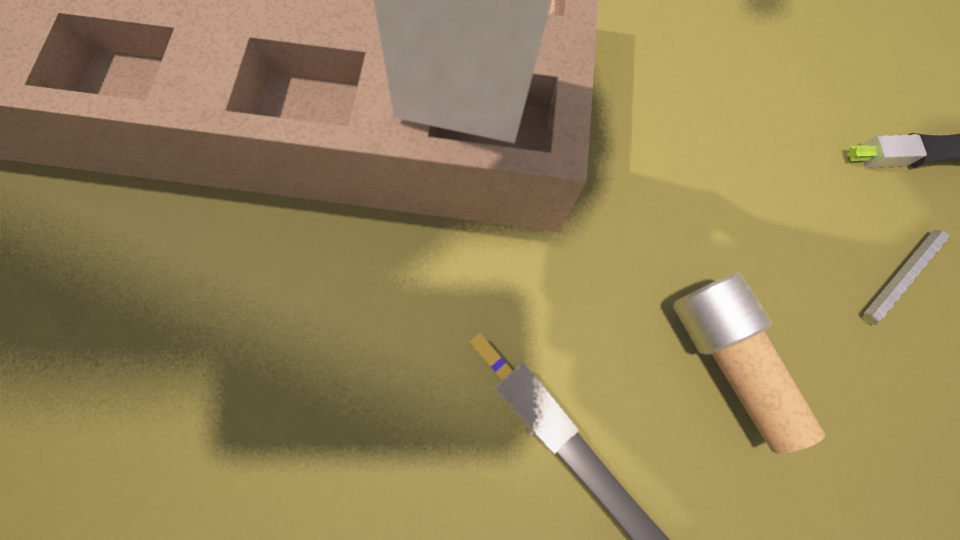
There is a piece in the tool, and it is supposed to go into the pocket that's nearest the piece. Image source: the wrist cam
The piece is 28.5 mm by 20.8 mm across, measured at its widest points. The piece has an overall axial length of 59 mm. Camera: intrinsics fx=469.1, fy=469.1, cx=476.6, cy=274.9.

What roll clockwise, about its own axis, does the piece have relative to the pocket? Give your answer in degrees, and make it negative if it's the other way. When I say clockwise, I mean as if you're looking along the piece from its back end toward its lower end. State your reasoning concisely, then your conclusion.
Across its lower end, its midline runs from (408, 83) to (517, 106)
Matched to the pocket, that would run from (407, 87) to (518, 103)
So it's rolled about 4° clockwise
Answer: 4
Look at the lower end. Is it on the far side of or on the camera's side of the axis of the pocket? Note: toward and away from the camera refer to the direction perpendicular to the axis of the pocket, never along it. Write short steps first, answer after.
Lower end at (463, 95), pocket at (494, 106)
Gap along the axis ≈ 0.7 mm
Pushed straight in, it lands at (463, 97)
Its miss has a component of 6.9 px away from the camera
Scale that way ≈ 3.55 px/mm
Offset = 6.9 / 3.55 = 1.9 mm
Answer: far side
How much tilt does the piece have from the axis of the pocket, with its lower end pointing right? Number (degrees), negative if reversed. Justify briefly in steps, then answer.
Lower end at (463, 95)
20 mm back along its center line: (466, 31)
If it were straight, that would be at (463, 30)
The difference has a component of 3.7 px right
At about 5.03 px/mm, that's 3.7 / 5.03 = 0.7 mm
Its back end leans asin(0.7 / 20) = 2° that way, so its lower end points left
Answer: -2
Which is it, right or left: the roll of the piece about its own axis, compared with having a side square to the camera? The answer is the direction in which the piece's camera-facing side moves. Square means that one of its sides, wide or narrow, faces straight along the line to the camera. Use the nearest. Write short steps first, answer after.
Across its lower end, its midline runs from (408, 83) to (517, 106)
Square to the camera, that would run from (407, 91) to (518, 99)
So it's rolled about 9° left
Answer: left
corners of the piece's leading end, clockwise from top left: (417, 51), (524, 74), (511, 141), (398, 117)
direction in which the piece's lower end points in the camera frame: [-0.07, 0.27, 0.96]
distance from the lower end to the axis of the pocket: 7.9 mm
